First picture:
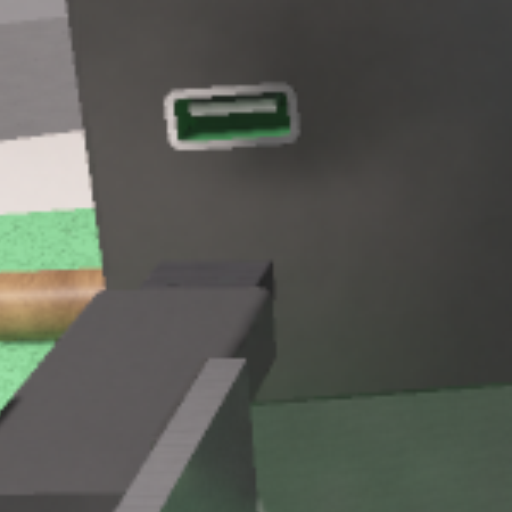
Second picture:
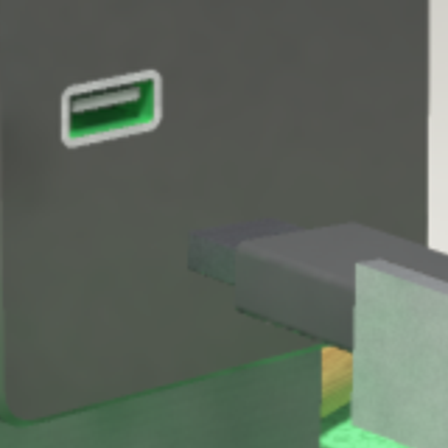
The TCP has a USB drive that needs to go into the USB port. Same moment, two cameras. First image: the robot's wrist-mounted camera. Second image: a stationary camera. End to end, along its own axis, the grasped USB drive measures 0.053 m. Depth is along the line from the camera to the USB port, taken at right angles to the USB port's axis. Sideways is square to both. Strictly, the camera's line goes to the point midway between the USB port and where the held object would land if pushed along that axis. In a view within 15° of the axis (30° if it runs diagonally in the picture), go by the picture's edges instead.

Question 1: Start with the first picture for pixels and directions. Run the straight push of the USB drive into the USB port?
No. Swing the USB drive's rear end 3.2° to the right, pivoting on its tip. Twist it 2.2° anticlockwise, as seen from its rear end. Move the USB drive 7.0 mm to the left and 9.6 mm toward the viewer. Then push it straight in.
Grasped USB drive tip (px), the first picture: (217, 280)
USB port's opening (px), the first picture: (232, 117)
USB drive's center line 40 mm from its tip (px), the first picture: (99, 456)
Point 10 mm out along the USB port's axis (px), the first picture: (215, 143)
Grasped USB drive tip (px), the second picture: (229, 243)
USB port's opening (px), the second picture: (111, 108)
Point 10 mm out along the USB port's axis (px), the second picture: (167, 125)
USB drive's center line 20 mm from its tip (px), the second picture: (339, 281)
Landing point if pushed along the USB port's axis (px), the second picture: (116, 206)
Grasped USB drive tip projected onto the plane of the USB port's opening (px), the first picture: (249, 215)
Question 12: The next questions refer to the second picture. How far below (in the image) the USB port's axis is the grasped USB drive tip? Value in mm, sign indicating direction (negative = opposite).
10.7
